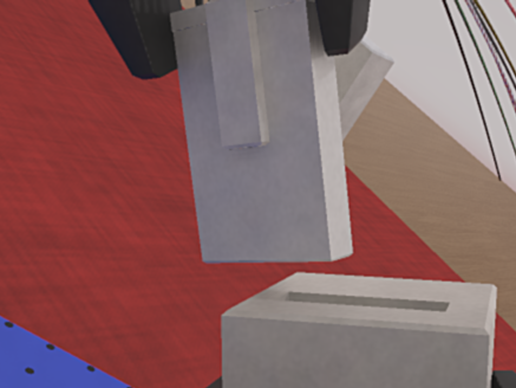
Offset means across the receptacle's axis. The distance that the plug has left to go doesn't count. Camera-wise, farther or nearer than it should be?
Farther
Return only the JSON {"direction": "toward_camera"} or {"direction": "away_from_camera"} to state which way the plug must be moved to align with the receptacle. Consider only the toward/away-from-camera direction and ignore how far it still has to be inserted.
{"direction": "toward_camera"}
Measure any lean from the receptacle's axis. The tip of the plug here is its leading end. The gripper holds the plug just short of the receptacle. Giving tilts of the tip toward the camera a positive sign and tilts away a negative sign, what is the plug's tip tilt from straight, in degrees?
+1.8°
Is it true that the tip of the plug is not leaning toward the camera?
No
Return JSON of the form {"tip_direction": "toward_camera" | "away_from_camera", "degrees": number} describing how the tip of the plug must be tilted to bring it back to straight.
{"tip_direction": "away_from_camera", "degrees": 1.8}
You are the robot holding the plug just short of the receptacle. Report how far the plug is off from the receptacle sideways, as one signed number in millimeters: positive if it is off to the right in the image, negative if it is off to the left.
-10.3 mm
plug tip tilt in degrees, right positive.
6.5
